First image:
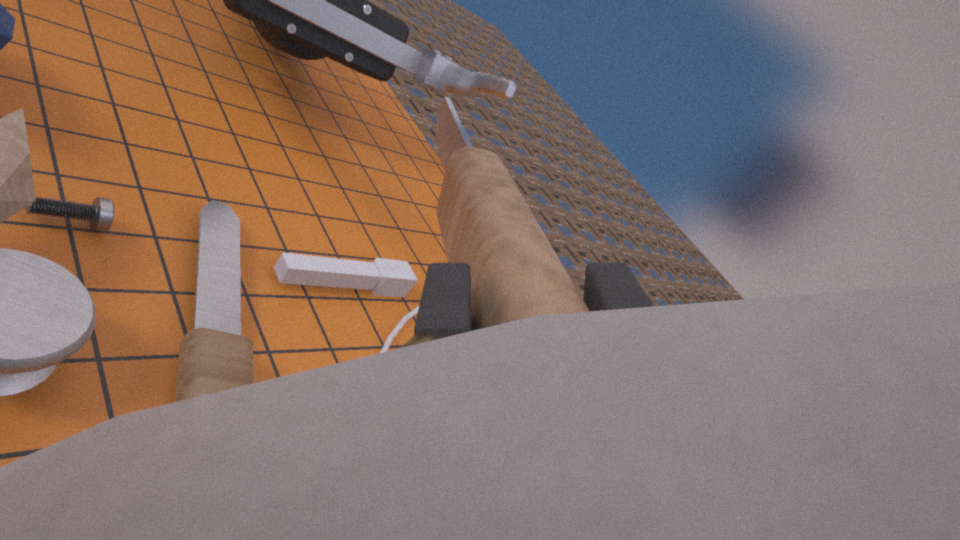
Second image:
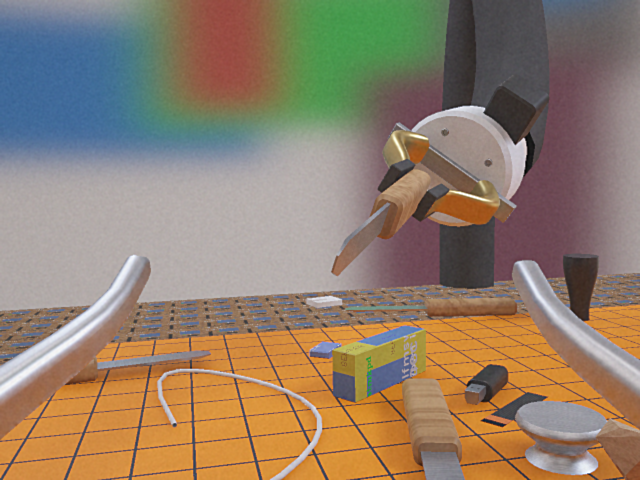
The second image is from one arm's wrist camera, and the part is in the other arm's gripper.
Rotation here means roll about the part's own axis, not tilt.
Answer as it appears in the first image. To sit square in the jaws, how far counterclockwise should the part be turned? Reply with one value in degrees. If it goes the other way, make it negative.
14.0

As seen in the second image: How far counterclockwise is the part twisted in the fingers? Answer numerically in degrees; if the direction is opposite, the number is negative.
14.0
